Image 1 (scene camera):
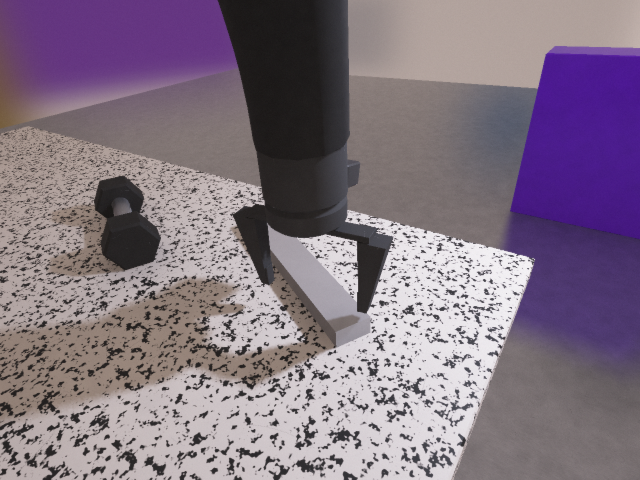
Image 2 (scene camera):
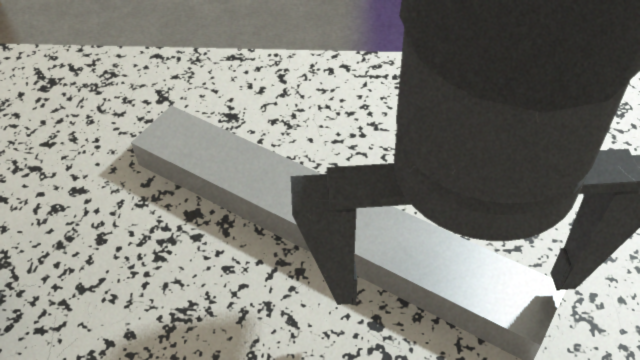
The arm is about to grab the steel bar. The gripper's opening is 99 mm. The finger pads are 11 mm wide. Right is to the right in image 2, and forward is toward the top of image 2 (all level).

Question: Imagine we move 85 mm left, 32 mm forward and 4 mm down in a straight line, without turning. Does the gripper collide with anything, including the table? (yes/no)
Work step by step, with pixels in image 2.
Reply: Path of the gripper's tip: [454, 288] to [285, 242]
Height above the table: 31 mm to 27 mm
Nothing is in the way.
Answer: no
